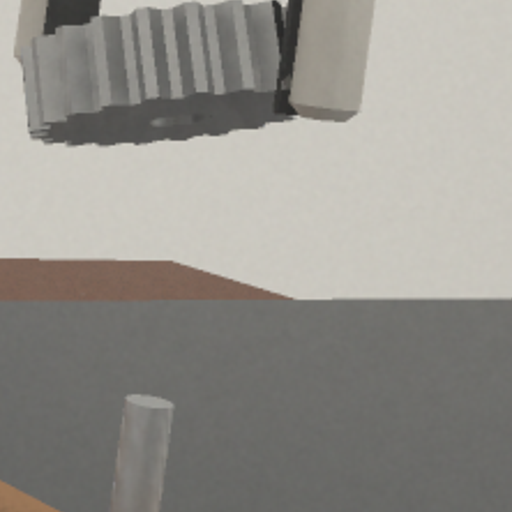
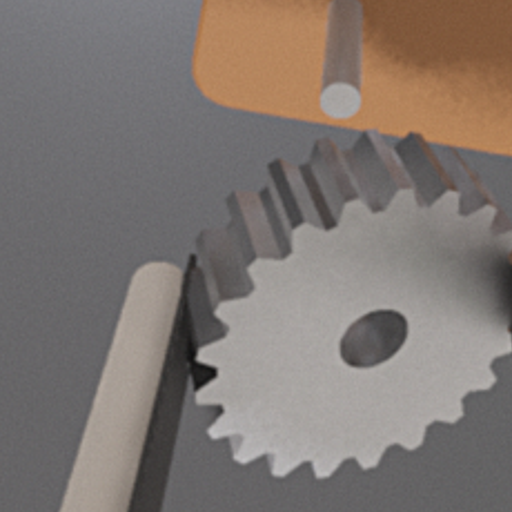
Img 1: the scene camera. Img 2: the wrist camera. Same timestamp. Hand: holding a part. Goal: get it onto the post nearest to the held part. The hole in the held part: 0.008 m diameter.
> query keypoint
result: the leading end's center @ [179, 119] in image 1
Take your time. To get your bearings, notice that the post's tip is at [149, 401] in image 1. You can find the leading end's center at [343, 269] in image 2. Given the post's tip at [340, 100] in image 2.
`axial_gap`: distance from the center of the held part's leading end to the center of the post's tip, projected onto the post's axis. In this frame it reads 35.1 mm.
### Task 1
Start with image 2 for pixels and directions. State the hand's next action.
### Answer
Swing the part's back end 19 degrees to the left, pivoting on its leading end. Shift the part 1 mm to the left. Then push it straight on.
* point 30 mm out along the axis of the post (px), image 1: [183, 162]
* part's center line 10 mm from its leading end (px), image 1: [169, 42]
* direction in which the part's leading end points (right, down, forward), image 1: [0.10, 0.96, -0.26]
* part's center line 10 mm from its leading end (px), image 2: [372, 334]
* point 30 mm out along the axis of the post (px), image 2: [333, 238]
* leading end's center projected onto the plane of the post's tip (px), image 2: [349, 101]
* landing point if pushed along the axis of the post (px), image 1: [140, 398]
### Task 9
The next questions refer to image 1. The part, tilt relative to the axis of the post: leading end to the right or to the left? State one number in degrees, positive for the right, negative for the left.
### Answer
15
